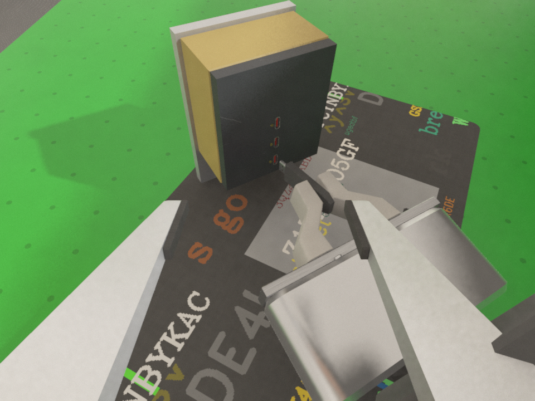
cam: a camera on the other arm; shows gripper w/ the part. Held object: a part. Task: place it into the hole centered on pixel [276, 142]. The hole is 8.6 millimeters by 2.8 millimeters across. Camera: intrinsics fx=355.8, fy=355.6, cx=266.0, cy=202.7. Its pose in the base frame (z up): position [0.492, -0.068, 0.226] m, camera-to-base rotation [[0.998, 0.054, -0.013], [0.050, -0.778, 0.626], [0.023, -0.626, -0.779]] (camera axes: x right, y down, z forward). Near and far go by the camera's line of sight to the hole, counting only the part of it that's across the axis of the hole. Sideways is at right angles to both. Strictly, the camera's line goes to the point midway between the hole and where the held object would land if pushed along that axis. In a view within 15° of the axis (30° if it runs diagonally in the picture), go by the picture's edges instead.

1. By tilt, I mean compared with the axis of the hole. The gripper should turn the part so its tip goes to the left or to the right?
So the tip goes to the right.
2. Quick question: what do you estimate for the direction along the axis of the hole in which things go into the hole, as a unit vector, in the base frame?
[-0.55, 0.84, 0.00]
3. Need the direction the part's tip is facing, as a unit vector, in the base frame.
[-0.67, 0.74, -0.01]
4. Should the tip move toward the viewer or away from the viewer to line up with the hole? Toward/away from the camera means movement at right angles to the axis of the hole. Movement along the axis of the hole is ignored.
Toward
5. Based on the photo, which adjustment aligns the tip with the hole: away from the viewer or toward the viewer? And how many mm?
Toward, 5.3 mm
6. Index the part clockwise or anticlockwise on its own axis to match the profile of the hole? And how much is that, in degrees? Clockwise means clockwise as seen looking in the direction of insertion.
Can't tell exactly from this view: somewhere between 18.0° clockwise and 13.0° anticlockwise. I'd look again from closer, or from another side.
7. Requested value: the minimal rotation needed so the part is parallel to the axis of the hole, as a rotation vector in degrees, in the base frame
[1, 0, -9]
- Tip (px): [280, 164]
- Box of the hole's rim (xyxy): [274, 137, 278, 147]
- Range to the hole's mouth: 24.2 cm
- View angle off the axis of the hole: 51.4°
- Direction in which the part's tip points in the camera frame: [-0.63, -0.61, 0.48]
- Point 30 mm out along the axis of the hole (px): [301, 170]
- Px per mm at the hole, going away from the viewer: 0.9
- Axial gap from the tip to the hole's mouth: 12.3 mm
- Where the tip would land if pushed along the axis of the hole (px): [271, 153]
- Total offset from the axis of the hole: 9.4 mm
